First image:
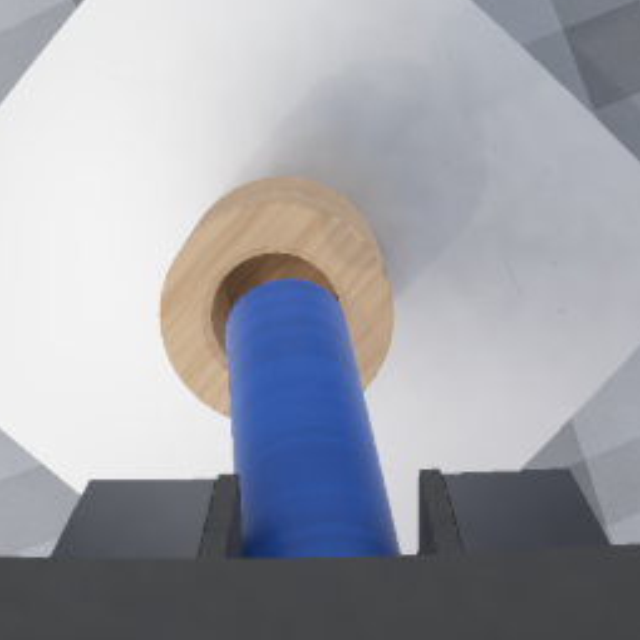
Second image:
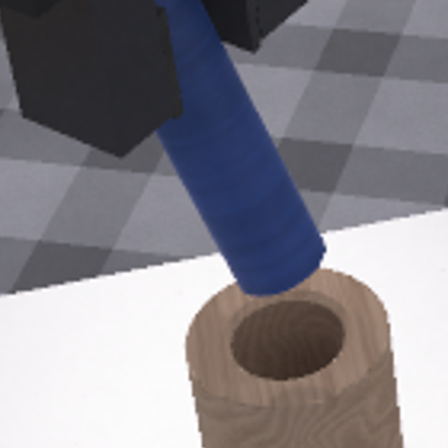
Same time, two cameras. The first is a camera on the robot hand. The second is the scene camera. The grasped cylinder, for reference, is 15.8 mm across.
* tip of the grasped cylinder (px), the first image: (286, 332)
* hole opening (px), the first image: (275, 319)
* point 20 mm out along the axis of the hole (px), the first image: (269, 358)
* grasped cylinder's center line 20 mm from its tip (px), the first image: (300, 425)
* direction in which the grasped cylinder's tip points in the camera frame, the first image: [-0.04, -0.51, 0.86]
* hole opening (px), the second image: (287, 333)
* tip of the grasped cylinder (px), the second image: (281, 264)
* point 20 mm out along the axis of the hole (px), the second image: (274, 246)
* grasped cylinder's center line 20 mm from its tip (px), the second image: (232, 171)
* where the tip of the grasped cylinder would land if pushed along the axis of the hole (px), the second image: (294, 348)
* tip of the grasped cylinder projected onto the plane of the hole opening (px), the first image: (290, 296)
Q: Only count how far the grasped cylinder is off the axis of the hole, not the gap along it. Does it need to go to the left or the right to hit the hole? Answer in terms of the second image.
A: left
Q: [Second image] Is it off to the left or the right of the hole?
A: right
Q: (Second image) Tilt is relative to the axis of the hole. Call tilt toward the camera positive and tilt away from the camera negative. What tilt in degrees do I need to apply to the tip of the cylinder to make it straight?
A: -8°
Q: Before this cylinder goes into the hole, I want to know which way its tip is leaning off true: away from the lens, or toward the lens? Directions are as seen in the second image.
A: Toward the lens
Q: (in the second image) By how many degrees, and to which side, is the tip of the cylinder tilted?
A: 16° to the right
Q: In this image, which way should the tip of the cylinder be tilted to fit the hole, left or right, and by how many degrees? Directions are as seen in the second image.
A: Left, 16 degrees
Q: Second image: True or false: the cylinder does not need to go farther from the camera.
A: False
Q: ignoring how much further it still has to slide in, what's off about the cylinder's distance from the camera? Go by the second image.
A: it's too close
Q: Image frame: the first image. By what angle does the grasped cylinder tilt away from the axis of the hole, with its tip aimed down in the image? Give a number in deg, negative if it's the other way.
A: -17
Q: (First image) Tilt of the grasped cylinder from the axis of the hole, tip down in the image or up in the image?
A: up
